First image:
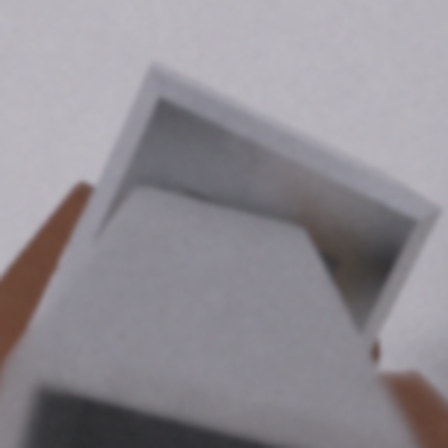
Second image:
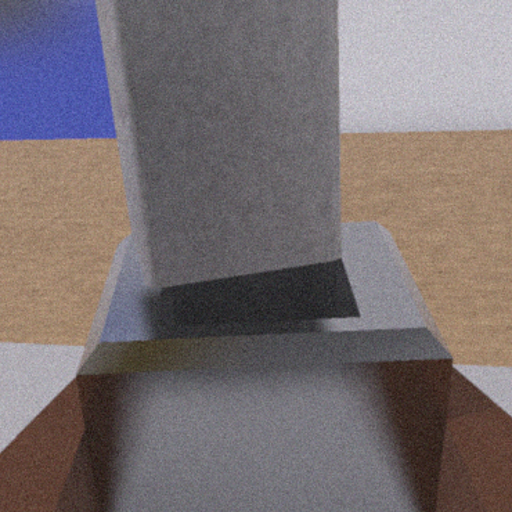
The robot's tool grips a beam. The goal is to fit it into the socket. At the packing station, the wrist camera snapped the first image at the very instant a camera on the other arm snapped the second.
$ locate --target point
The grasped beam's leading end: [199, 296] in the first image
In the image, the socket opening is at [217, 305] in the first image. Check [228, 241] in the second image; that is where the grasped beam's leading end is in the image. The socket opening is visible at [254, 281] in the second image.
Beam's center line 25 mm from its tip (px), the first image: [195, 329]
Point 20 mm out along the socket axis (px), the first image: [222, 335]
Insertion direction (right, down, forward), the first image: [0.02, -0.28, 0.96]
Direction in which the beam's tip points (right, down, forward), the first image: [0.06, -0.26, 0.96]
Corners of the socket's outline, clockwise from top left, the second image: [167, 252], [337, 244], [361, 317], [154, 326]
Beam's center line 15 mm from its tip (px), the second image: [215, 96]
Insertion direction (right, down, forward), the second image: [0.05, 0.84, 0.53]
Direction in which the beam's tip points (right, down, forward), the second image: [0.09, 0.84, 0.53]
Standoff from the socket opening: 5 mm
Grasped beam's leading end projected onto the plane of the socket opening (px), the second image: [230, 280]
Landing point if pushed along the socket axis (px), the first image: [198, 290]
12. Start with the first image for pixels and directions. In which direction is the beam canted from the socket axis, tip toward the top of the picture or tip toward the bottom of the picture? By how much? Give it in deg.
1.1 deg down
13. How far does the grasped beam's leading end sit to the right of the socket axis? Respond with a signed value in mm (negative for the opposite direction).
-2
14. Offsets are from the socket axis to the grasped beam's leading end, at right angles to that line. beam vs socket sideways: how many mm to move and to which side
2 mm, right
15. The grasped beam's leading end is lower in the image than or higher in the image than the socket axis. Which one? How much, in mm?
2 mm higher
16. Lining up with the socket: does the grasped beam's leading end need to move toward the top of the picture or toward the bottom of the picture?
Down
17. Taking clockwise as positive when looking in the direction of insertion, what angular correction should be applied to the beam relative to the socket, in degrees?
10.6°
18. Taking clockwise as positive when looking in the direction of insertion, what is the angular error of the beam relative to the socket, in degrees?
-10.6°
